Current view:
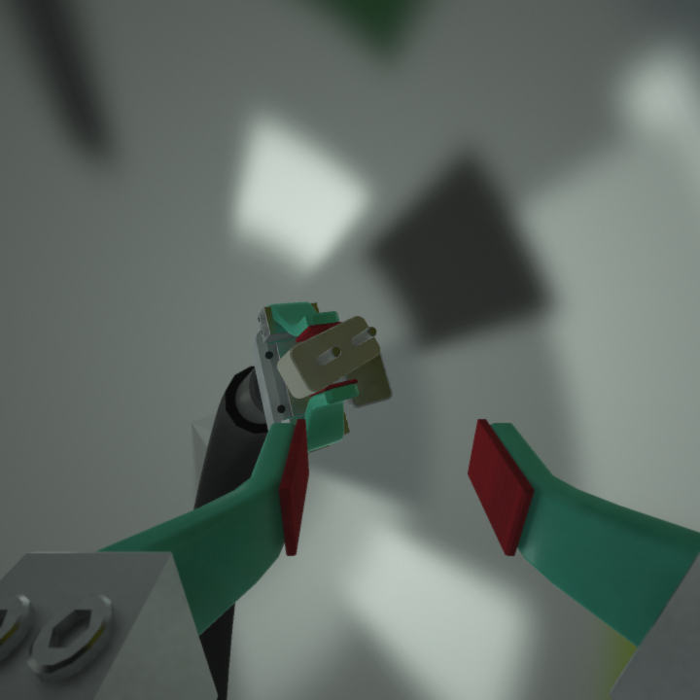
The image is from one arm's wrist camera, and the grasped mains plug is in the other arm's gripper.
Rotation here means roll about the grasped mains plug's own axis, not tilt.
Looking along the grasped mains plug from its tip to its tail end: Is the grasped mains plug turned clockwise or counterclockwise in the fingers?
Counterclockwise
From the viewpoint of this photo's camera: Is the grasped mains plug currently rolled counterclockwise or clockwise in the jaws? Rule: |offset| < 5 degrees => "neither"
Counterclockwise
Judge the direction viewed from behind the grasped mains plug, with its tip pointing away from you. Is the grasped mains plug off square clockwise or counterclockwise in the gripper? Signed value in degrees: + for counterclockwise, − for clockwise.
-17
